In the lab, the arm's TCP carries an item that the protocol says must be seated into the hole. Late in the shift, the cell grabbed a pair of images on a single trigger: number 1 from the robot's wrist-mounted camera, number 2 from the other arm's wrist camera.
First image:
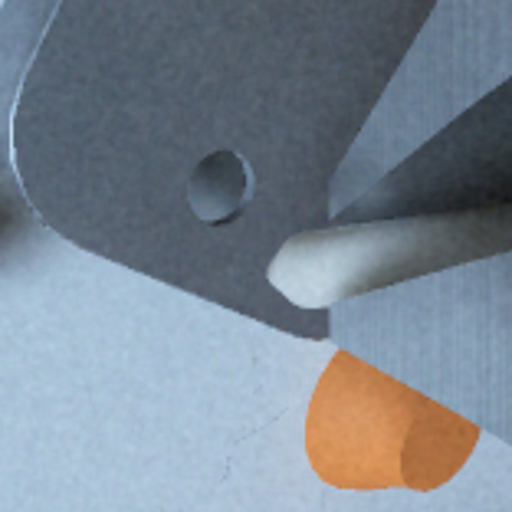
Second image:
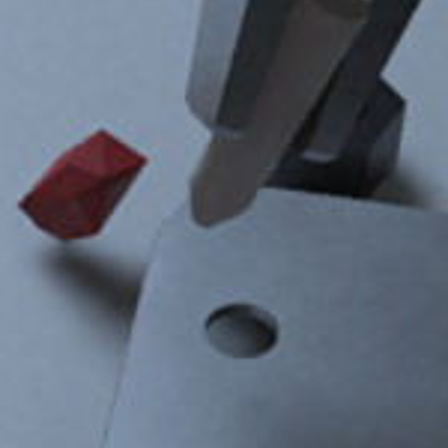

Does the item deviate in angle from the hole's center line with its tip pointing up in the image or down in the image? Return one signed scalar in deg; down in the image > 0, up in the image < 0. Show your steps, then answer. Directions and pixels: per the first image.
Tip at (277, 273)
30 mm back along its center line: (421, 259)
If it were straight, that would be at (407, 343)
The difference has a component of 81.7 px up in the image
At about 7.49 px/mm, that's 81.7 / 7.49 = 10.9 mm
Its back end leans asin(10.9 / 30) = 21° that way, so its tip points down in the image
Final answer: +21
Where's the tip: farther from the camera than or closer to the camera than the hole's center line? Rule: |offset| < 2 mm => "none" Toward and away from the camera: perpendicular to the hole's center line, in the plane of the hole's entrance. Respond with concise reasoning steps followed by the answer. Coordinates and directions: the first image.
The first image: tip at (277, 273), hole at (222, 188)
The second image: tip at (202, 219), hole at (241, 330)
Let g be the gap along the axis, d the offset away from the first image's camera, and s the offset downward in the first image
s ≈ 8.4 mm
In the first image it looks 12.9 mm out along the axis: 0.58 g + 0.81 d - 0.04 s = 12.9
In the second image it looks 18.3 mm out along the axis: 0.68 g - 0.73 d + 0.05 s = 18.3
Solving: g = 24.8 mm, d = -1.4 mm
Final answer: none
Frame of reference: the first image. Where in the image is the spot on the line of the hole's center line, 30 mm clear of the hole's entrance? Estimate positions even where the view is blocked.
(327, 237)
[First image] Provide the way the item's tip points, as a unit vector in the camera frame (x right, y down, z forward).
[-0.72, 0.00, 0.69]
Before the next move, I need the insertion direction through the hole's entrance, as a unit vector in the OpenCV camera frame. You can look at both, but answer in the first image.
[-0.66, -0.37, 0.65]
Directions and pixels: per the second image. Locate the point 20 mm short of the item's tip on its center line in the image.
(252, 135)
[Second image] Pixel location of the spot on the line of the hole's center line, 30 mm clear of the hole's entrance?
(252, 209)
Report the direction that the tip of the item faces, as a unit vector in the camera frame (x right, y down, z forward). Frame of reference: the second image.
[-0.41, 0.68, 0.61]
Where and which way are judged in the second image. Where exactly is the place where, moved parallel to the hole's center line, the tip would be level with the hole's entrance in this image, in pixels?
(196, 318)
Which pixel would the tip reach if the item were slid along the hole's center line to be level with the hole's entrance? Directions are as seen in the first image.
(195, 228)
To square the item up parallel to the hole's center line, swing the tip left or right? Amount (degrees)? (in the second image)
22 degrees right
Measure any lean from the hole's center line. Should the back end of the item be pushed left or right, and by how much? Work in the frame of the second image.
Left, 22°
